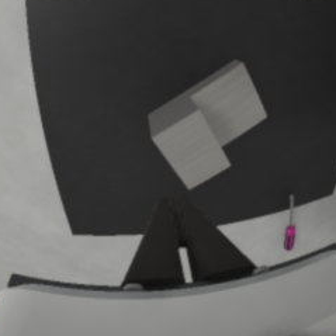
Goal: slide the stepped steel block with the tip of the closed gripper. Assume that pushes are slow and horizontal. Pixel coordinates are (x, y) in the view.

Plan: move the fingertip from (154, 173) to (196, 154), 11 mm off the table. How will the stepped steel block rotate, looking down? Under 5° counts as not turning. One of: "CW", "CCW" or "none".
CCW
